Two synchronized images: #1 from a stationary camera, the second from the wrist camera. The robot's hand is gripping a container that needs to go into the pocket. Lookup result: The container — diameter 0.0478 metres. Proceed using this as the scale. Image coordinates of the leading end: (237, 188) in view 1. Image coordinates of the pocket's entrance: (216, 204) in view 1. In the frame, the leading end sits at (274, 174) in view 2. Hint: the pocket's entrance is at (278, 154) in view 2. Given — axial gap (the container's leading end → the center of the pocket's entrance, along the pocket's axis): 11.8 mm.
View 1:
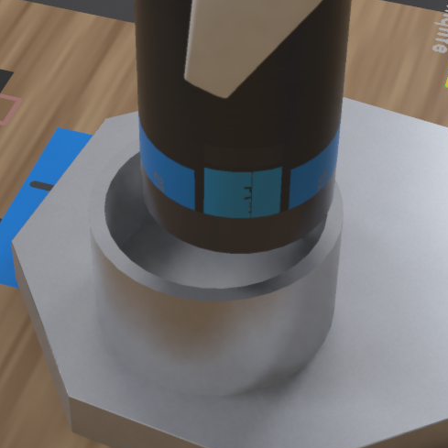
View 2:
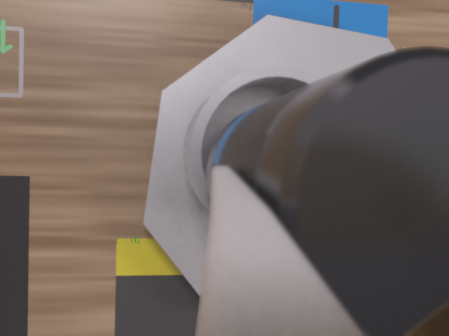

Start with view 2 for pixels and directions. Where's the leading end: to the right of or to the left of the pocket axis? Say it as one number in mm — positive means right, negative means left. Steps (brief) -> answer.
Leading end at (274, 174), pocket at (278, 154)
Gap along the axis ≈ 11.8 mm
Pushed straight in, it lands at (266, 172)
Its miss has a component of 11.9 px left
Scale that way ≈ 2.62 px/mm
Offset = 11.9 / 2.62 = 4.5 mm
Answer: -4.5

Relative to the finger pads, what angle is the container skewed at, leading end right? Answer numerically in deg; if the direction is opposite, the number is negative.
0

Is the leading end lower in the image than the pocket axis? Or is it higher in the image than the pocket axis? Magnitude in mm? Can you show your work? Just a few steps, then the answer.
Leading end at (274, 174), pocket at (278, 154)
Gap along the axis ≈ 11.8 mm
Pushed straight in, it lands at (266, 172)
Its miss has a component of 18.4 px toward the bottom of the picture
Scale that way ≈ 2.69 px/mm
Offset = 18.4 / 2.69 = 6.8 mm
Answer: 6.8 mm lower
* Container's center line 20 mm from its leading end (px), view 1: (239, 129)
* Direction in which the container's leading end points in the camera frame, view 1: [-0.02, 0.74, 0.67]
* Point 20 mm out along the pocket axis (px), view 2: (294, 154)
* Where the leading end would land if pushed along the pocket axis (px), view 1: (237, 222)

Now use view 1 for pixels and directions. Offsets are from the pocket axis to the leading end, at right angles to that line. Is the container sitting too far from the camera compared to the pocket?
No

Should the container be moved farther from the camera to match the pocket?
Yes
